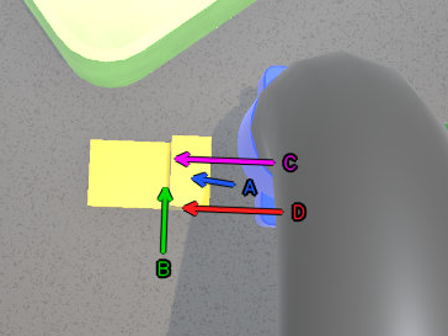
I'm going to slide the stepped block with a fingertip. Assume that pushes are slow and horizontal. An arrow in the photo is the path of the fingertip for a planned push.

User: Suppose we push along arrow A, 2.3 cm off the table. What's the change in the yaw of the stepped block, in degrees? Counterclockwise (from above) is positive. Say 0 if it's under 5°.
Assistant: 0
